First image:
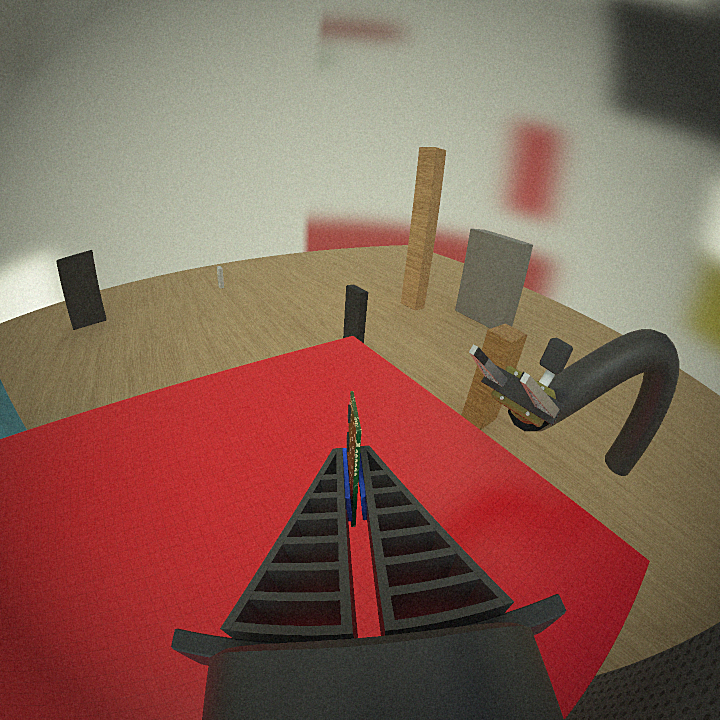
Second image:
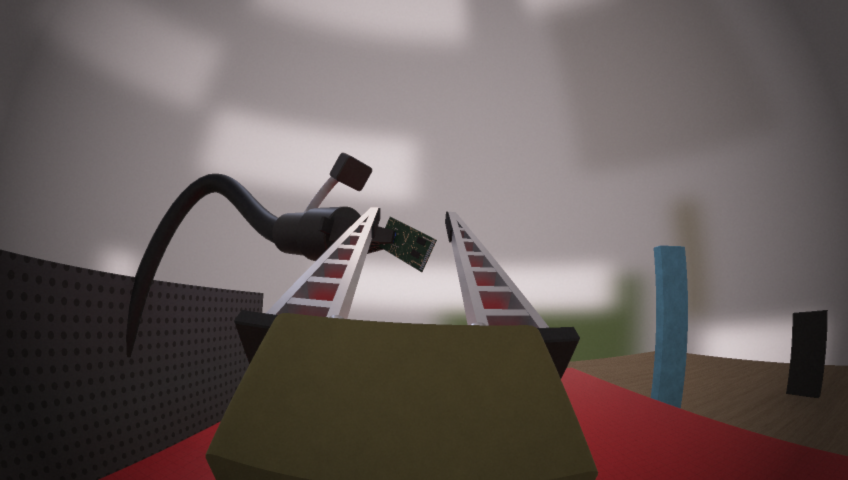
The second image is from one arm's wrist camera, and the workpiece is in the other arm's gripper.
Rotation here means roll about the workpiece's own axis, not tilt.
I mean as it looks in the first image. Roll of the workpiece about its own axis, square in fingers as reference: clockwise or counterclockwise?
clockwise
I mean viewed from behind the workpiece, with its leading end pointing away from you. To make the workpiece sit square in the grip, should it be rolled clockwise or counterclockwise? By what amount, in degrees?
7 degrees counterclockwise
